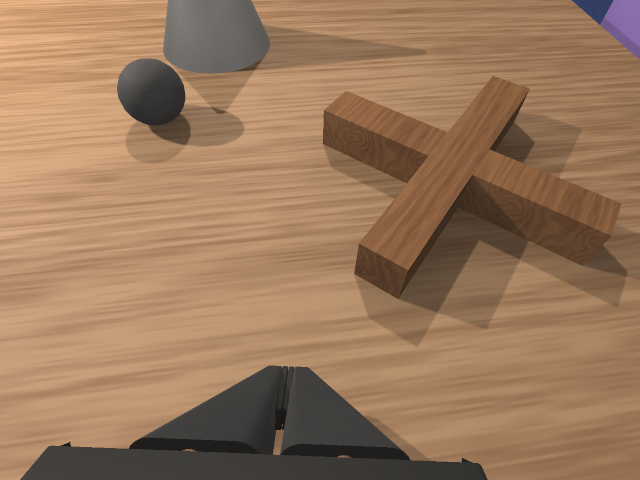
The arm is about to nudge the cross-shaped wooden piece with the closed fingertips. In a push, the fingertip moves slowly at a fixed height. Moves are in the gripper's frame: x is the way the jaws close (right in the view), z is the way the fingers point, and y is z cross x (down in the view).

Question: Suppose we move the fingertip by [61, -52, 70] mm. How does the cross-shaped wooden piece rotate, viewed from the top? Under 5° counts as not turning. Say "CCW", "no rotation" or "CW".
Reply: no rotation

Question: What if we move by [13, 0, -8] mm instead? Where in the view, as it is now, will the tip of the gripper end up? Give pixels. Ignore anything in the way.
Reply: [323, 391]

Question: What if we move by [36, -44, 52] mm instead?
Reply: [377, 227]

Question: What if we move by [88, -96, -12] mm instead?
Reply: [609, 112]
